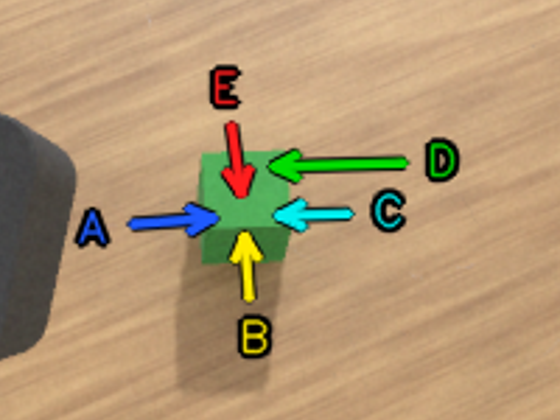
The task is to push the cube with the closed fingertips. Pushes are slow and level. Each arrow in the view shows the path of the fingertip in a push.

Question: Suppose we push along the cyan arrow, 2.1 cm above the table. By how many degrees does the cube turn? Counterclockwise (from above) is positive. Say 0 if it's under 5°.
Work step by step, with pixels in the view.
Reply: The push goes from (348, 213) to (279, 215).
In the view, it goes mostly left.
The center of mass is at (243, 208). Projected to the push's height, it's at (245, 195).
The push's line passes below the center of mass.
Pushing left, below the center of mass, turns it clockwise.
Answer: -29
